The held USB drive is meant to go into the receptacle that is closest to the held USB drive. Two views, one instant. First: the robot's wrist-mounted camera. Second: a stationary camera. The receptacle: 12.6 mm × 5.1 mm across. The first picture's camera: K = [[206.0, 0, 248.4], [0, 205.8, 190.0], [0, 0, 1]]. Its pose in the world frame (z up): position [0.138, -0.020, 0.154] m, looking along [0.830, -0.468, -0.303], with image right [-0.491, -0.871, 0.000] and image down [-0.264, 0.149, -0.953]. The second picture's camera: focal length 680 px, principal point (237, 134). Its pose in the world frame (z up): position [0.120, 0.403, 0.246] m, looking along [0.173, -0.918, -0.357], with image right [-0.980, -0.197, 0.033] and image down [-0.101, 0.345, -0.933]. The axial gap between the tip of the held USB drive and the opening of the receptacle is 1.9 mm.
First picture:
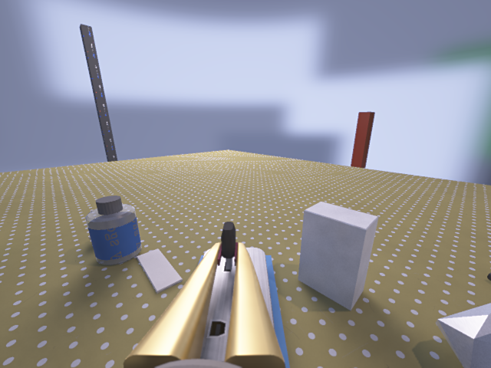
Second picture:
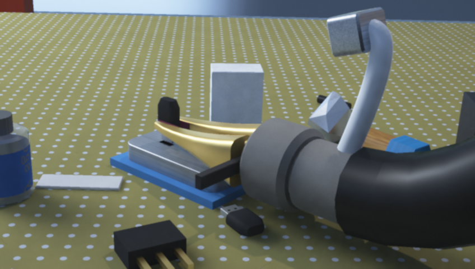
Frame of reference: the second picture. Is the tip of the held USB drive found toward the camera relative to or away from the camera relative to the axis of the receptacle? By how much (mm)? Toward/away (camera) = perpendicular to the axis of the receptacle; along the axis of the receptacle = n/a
away, 1.0 mm
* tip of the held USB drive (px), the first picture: (229, 264)
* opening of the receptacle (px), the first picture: (227, 266)
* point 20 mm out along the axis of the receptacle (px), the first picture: (226, 244)
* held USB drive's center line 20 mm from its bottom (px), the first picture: (228, 242)
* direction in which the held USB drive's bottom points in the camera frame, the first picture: [0.00, 0.95, 0.30]
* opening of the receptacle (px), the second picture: (166, 143)
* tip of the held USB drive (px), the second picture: (168, 140)
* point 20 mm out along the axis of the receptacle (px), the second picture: (166, 119)
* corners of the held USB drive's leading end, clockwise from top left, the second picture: (161, 139), (165, 137), (176, 141), (172, 143)
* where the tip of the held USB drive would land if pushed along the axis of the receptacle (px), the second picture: (168, 142)
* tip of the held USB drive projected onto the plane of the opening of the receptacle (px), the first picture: (229, 266)
